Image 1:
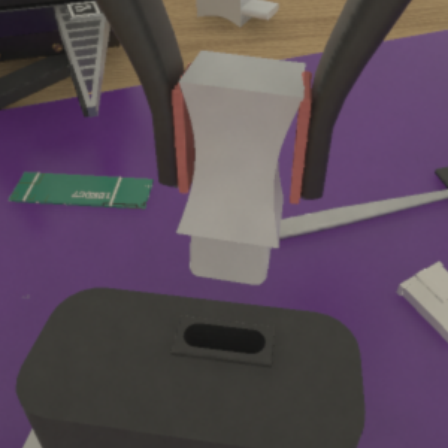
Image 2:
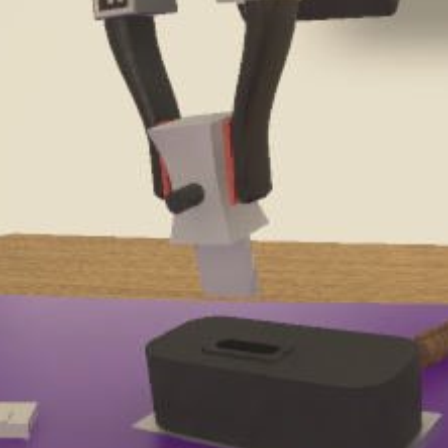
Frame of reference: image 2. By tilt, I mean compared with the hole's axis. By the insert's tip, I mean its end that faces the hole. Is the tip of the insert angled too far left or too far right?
Too far right
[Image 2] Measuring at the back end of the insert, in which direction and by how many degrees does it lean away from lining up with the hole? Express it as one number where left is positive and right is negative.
+5°
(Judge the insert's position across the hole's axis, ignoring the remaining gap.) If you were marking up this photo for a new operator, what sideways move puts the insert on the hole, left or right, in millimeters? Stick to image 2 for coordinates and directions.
Right, 3.3 mm
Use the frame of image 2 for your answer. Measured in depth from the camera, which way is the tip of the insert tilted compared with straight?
Away from the camera
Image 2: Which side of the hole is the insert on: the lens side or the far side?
the lens side
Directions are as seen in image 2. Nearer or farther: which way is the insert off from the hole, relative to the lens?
Nearer
